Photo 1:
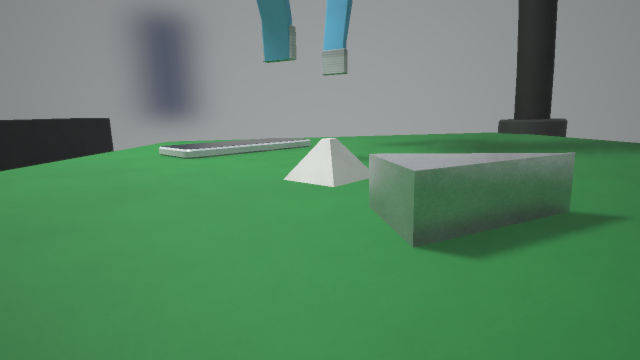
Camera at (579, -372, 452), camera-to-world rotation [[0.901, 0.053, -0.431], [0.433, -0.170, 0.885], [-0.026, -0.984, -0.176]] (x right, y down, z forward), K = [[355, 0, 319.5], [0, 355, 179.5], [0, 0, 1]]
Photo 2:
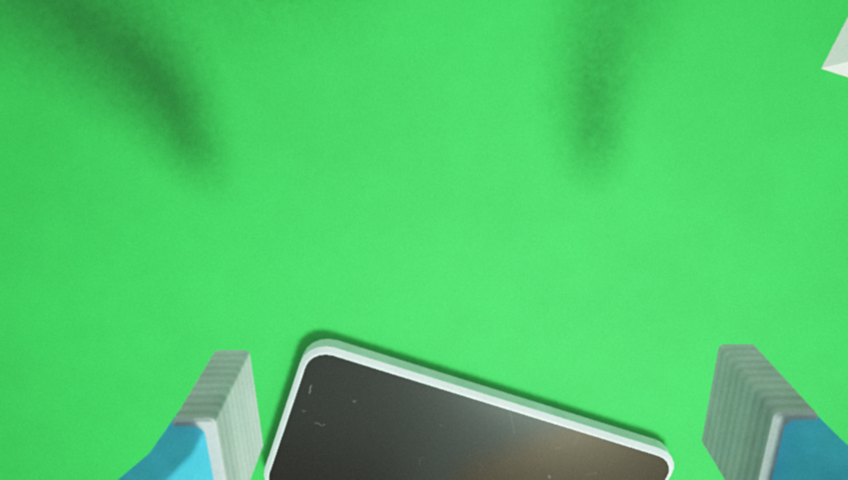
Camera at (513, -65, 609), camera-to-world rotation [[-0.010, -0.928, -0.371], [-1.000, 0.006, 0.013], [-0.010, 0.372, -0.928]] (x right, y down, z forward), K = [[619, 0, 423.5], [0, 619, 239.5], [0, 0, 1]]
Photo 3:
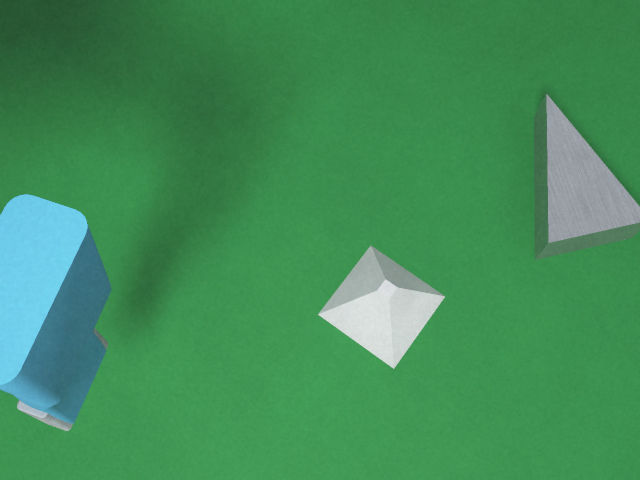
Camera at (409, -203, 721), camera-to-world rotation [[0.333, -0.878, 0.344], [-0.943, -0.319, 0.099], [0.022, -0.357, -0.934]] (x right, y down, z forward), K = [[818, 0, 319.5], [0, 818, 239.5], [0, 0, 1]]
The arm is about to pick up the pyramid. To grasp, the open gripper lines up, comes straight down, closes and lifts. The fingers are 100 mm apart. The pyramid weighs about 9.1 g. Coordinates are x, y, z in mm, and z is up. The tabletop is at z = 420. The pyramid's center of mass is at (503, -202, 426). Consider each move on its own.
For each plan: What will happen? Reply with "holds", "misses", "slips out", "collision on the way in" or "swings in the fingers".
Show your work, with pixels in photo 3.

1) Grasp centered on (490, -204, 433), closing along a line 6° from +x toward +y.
Open fingertips: (348, 467) and (405, 205)
Their height above the table: 13 mm
Way in: clear.
The fingers overlap it by 8 mm from their tips.
They meet a corner or a slope.
That's too steep for friction to hold.
Answer: slips out

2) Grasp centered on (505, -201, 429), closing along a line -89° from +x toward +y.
Open fingertips: (258, 249) and (513, 333)
Their height above the table: 9 mm
Way in: clear.
The fingers overlap it by 12 mm from their tips.
They meet a corner or a slope.
That's too steep for friction to hold.
Answer: slips out
